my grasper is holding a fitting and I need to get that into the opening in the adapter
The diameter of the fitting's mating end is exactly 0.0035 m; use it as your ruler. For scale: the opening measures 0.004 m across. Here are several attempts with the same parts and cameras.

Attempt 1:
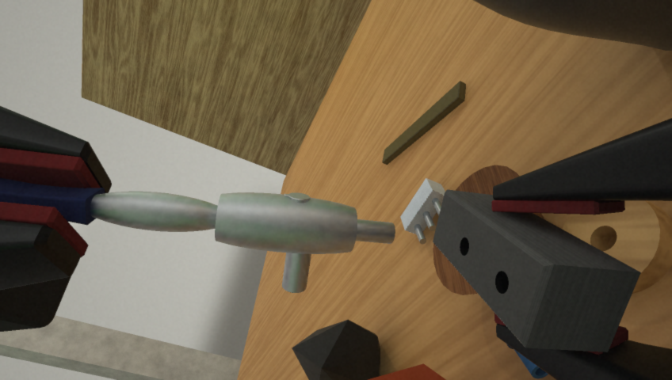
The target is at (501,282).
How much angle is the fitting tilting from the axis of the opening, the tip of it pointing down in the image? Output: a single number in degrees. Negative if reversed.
-0.5
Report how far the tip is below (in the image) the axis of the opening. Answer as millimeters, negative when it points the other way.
-6.6
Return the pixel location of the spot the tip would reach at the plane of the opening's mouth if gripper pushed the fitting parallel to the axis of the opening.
(512,245)

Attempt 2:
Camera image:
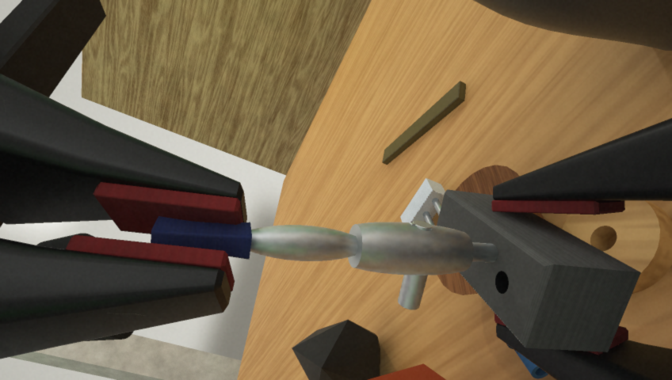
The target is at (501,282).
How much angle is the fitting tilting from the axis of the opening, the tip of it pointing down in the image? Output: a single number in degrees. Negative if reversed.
-2.3
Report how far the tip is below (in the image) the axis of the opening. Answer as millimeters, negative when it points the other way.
-5.1
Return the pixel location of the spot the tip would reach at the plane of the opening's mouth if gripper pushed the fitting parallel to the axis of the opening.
(493,253)
